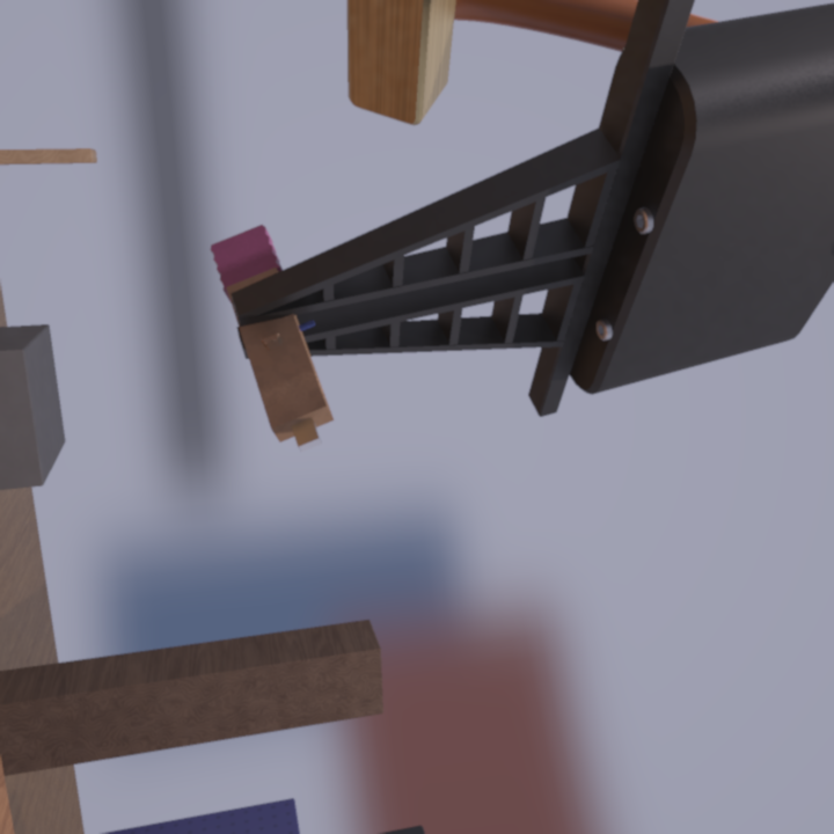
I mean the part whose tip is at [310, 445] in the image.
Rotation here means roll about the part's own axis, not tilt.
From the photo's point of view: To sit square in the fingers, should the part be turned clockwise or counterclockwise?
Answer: Clockwise
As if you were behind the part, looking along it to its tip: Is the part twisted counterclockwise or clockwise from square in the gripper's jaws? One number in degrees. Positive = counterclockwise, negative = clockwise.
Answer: -14
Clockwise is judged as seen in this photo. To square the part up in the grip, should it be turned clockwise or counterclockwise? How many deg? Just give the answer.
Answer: Clockwise, 14°
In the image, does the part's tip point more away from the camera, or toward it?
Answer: Toward
